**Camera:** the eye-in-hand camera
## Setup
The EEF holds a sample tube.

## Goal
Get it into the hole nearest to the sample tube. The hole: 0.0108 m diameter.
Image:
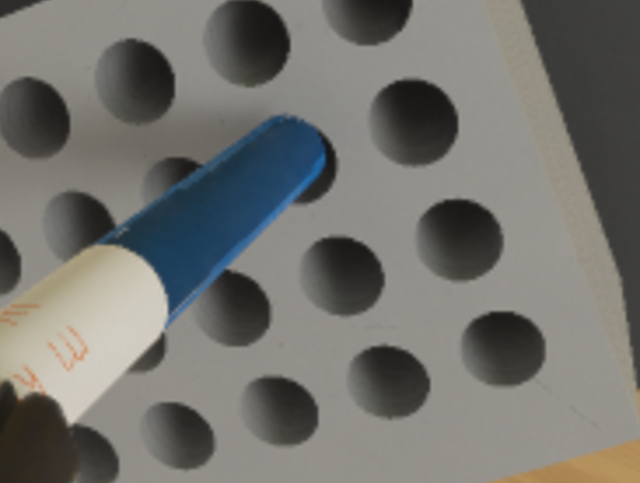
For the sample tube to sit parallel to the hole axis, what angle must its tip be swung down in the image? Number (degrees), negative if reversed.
-1
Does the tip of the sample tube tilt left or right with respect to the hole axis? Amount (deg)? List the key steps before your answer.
Tip at [290, 149]
50 mm back along its center line: [108, 304]
If it were straight, that would be at [152, 322]
The difference has a component of 43.6 px left
At about 11.7 px/mm, that's 43.6 / 11.7 = 3.7 mm
Its tail end leans asin(3.7 / 50) = 4° that way, so its tip points right
=> 4° right
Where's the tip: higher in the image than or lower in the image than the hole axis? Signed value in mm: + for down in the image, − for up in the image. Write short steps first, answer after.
Tip at [290, 149], hole at [293, 162]
Gap along the axis ≈ 0.5 mm
Pushed straight in, it lands at [291, 148]
Its miss has a component of 14.1 px up in the image
Scale that way ≈ 7.99 px/mm
Offset = 14.1 / 7.99 = 1.8 mm
=> -1.8
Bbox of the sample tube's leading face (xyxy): [258, 116, 323, 182]
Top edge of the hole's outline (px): [291, 119]
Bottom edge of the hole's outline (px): [295, 204]
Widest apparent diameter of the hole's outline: 89 px
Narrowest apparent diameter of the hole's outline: 82 px
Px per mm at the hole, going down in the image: 8.0
